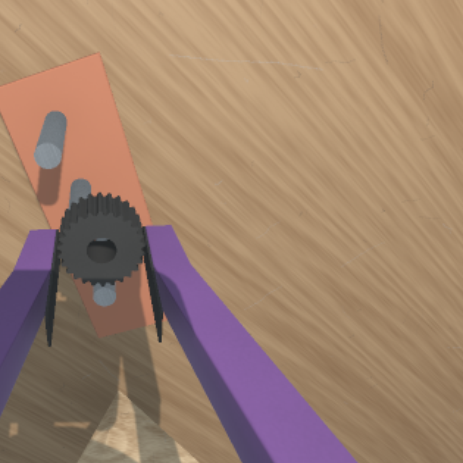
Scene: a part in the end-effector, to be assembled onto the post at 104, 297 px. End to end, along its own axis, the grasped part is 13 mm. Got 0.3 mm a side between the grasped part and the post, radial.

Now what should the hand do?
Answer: Shift the part 32.9 mm away from the camera. Then guide it straight on.
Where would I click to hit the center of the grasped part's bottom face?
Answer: [100, 229]
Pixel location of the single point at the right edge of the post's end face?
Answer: [116, 296]
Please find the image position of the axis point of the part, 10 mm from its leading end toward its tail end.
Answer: [101, 245]
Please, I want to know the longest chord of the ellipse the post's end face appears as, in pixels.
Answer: 23 px
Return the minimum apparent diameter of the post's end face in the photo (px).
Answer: 18 px
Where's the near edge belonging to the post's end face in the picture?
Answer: [104, 288]
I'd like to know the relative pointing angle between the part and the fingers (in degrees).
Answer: 0 degrees
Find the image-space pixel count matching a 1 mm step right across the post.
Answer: 2.7
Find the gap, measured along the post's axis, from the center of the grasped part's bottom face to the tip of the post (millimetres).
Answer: 6.4 mm
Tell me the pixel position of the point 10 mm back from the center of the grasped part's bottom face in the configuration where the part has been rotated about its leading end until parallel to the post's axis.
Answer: [101, 245]
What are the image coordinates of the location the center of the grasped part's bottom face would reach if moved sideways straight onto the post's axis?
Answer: [105, 308]
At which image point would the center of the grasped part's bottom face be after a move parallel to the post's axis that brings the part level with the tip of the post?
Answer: [100, 219]
